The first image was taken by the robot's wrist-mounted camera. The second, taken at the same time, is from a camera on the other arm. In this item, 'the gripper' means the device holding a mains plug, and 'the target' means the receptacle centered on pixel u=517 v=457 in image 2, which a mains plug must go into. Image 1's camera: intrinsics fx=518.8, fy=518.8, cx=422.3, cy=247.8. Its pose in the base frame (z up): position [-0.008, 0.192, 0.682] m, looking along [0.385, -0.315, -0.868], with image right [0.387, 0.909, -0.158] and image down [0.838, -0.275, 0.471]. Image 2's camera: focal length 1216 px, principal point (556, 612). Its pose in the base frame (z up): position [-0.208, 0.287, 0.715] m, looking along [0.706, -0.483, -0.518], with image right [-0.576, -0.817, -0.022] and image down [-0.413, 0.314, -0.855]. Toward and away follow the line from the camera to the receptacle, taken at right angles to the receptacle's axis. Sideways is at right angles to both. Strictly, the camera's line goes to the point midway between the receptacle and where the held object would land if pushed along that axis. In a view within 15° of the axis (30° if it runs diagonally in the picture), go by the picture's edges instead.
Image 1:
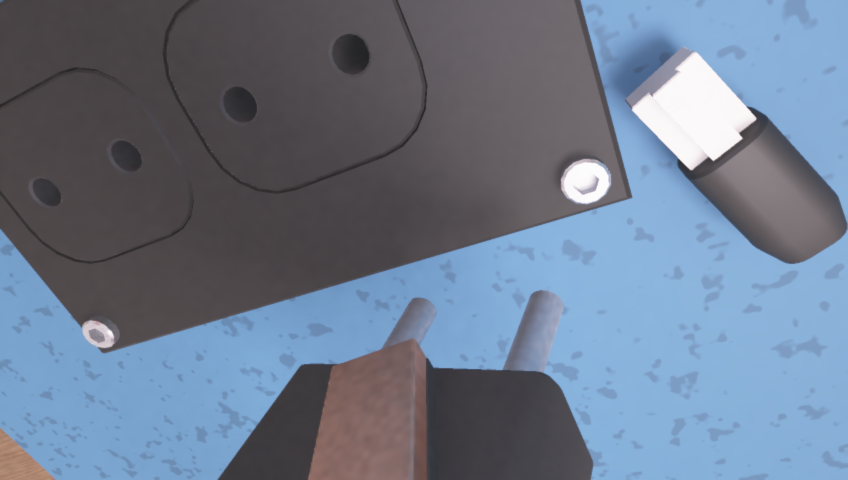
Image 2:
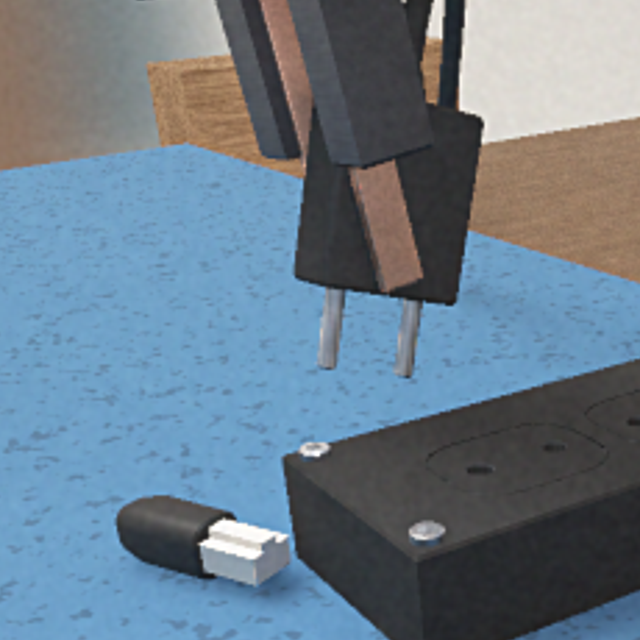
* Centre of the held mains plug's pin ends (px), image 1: (481, 303)

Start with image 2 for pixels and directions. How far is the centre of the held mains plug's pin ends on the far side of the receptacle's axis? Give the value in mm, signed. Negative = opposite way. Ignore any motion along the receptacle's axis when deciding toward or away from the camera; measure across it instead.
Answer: 23.5
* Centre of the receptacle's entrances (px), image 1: (292, 81)
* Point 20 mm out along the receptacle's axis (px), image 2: (513, 367)
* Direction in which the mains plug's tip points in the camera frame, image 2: [-0.18, 0.95, 0.27]

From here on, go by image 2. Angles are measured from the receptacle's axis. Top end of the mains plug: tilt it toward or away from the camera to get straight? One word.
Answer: toward

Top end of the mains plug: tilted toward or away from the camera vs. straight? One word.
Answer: away
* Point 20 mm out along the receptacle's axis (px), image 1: (222, 116)
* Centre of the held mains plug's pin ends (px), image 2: (365, 372)
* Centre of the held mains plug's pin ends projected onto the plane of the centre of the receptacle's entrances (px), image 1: (485, 259)
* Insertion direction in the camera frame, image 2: [0.02, 0.85, 0.52]
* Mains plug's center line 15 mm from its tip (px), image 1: (440, 390)
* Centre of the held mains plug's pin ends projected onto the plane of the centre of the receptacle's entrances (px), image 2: (370, 424)

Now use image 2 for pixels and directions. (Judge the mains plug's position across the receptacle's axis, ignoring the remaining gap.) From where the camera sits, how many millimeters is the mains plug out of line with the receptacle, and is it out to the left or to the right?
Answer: 31.5 mm, to the left

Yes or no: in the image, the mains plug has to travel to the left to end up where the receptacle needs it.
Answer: No
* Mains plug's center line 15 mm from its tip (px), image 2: (374, 303)
